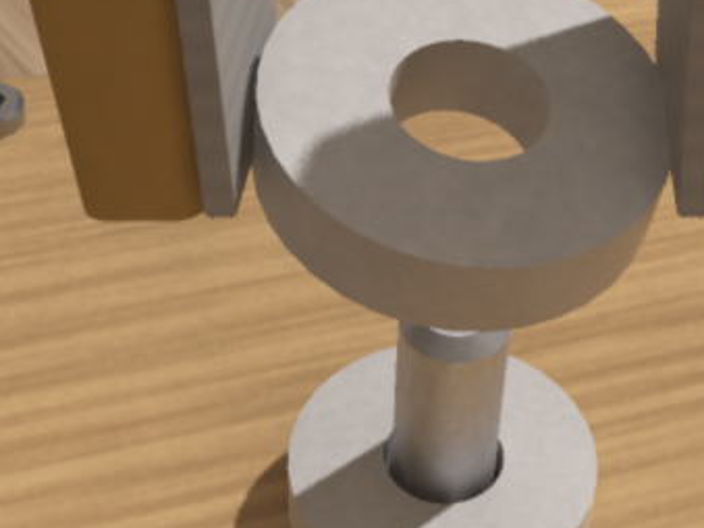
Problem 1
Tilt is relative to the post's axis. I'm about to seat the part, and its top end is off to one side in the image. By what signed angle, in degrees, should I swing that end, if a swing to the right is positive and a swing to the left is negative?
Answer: -6°

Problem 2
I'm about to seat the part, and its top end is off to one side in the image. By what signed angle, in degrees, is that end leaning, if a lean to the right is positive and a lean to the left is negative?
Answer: 6°

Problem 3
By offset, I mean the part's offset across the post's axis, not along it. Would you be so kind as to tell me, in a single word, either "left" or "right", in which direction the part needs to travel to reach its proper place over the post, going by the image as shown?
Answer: right

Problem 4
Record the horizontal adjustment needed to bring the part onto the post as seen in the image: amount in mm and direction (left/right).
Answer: 1 mm right

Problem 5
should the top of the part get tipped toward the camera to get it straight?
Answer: no

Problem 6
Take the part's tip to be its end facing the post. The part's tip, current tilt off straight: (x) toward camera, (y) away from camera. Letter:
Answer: y

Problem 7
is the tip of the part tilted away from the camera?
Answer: yes

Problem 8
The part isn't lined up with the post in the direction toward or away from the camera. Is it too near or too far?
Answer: Too near

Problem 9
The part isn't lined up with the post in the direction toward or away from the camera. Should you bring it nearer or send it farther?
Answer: Farther

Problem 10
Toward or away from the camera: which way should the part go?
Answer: Away from the camera
